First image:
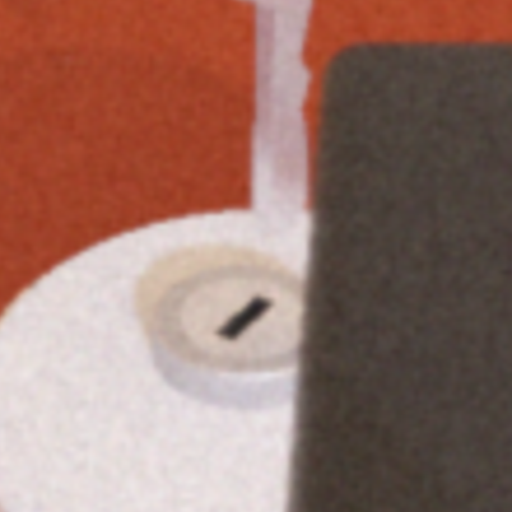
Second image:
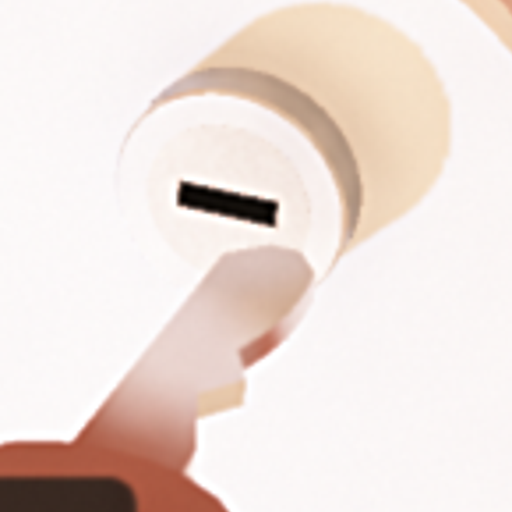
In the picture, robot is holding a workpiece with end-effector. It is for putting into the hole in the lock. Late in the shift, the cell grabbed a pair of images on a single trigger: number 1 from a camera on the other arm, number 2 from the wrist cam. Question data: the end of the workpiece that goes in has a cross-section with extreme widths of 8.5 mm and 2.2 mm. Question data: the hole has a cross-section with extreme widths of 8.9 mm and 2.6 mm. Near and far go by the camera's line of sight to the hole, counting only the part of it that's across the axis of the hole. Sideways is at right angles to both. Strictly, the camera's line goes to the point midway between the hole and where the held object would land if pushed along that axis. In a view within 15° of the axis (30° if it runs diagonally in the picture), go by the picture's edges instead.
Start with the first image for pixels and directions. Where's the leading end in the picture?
(281,235)

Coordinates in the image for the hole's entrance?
(245,318)

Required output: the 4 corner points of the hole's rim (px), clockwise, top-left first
(213,334), (256,294), (275,302), (233,342)

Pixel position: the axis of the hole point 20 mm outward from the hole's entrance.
(255,171)

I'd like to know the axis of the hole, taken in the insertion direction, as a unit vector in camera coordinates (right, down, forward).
[-0.09, 0.87, 0.49]

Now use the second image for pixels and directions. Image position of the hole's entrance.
(227,203)

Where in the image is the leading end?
(285,259)

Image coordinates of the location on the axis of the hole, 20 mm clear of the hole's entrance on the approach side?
(146,320)

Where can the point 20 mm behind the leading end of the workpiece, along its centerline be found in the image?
(196,379)

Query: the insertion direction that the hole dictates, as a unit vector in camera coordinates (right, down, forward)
[0.39, -0.30, 0.87]

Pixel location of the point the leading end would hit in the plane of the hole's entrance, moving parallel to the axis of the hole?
(310,219)

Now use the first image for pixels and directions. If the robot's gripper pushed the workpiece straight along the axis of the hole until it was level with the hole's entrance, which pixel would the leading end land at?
(277,285)

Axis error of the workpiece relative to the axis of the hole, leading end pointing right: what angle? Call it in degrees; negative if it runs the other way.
3

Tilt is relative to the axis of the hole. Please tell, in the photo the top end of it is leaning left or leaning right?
left

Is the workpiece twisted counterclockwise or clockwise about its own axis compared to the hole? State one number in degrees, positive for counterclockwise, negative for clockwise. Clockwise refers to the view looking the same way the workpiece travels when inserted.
1

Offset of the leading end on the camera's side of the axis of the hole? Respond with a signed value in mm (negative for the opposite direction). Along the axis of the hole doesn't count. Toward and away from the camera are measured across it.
-6.4

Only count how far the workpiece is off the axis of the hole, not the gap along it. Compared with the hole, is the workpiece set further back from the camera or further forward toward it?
Further back

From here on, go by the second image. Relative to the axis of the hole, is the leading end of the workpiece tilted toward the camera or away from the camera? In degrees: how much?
away, 1 degree

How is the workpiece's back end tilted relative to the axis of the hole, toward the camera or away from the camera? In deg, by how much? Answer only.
toward, 1 degree

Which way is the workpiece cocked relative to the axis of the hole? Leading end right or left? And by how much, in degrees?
right, 3 degrees

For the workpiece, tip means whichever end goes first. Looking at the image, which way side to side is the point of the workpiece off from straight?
Right
